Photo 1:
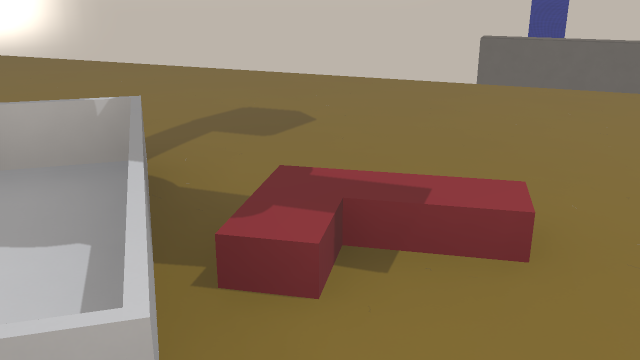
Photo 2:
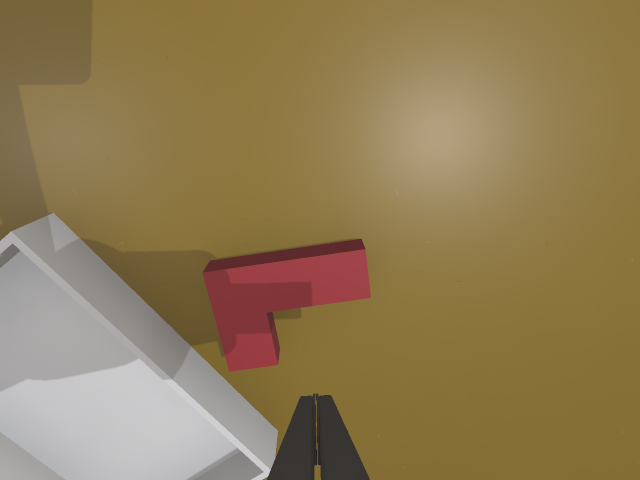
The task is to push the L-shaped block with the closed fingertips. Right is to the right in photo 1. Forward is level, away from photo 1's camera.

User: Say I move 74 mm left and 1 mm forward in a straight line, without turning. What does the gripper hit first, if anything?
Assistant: Nothing
